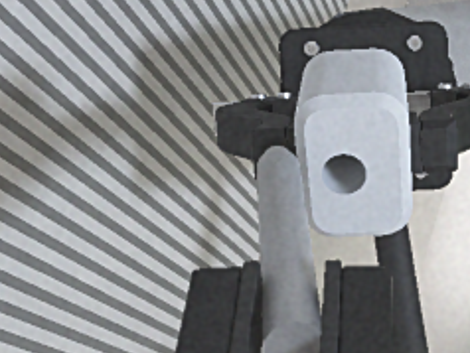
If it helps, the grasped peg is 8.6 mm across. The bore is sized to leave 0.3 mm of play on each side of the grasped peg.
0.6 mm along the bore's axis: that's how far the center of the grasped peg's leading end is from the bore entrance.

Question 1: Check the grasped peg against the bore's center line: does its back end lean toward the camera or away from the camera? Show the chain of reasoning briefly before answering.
If it were straight, the grasped peg would be seen about 26° from end-on
It's seen about 25° from end-on
Its back end leans 26 - 25 = 1° toward the camera, so its tip points away from the camera
Answer: toward
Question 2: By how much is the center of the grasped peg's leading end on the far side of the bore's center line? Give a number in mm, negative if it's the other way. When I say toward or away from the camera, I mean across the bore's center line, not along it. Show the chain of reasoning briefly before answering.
Tip at (277, 158), bore at (344, 174)
Gap along the axis ≈ 0.6 mm
Pushed straight in, it lands at (277, 157)
Its miss has a component of 8.1 px toward the camera
Scale that way ≈ 4.42 px/mm
Offset = 8.1 / 4.42 = 1.8 mm
Answer: -1.8
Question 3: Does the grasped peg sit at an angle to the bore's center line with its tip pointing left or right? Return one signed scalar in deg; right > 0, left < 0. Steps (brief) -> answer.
Tip at (277, 158)
50 mm back along its center line: (289, 296)
If it were straight, that would be at (246, 299)
The difference has a component of 42.5 px right
At about 6.62 px/mm, that's 42.5 / 6.62 = 6.4 mm
Its back end leans asin(6.4 / 50) = 7° that way, so its tip points left
Answer: -7
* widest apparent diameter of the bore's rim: 45 px
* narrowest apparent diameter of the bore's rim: 40 px
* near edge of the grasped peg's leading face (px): (278, 145)
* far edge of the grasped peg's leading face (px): (275, 170)
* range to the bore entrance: 18.4 cm
